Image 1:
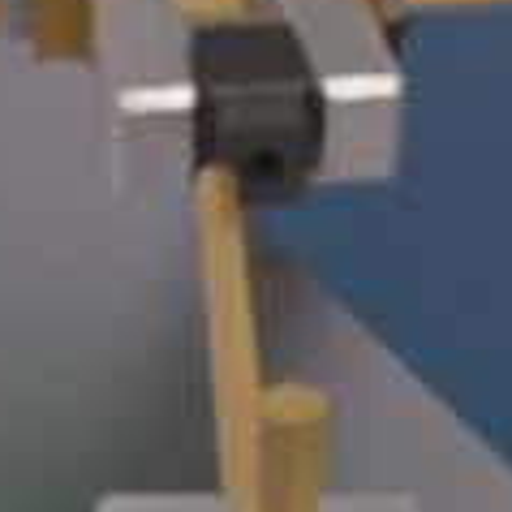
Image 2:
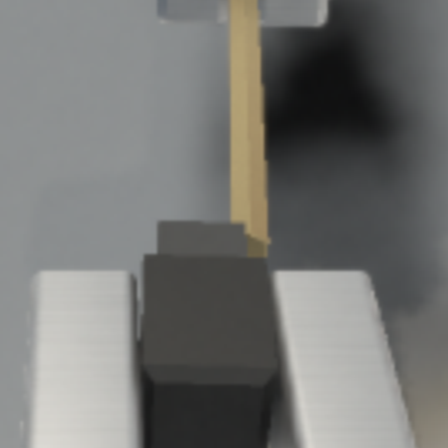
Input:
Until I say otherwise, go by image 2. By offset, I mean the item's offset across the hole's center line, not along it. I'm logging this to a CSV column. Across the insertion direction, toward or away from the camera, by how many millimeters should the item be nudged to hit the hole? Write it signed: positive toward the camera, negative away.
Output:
1.0

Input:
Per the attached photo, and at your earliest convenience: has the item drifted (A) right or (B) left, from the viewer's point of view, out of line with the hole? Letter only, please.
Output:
A

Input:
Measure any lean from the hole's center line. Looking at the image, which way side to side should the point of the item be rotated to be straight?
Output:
Right

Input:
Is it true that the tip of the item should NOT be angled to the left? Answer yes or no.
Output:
yes

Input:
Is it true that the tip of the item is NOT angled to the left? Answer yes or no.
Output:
no
